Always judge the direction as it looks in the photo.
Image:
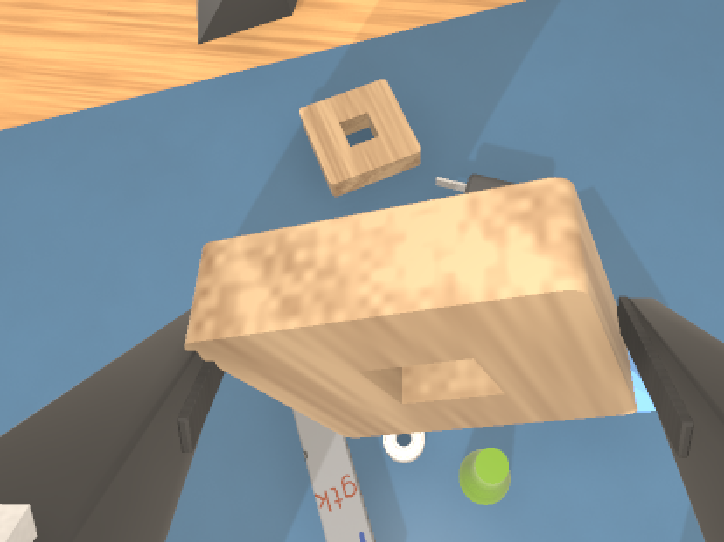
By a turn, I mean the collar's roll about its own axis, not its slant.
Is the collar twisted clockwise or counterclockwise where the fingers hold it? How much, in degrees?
counterclockwise, 20°
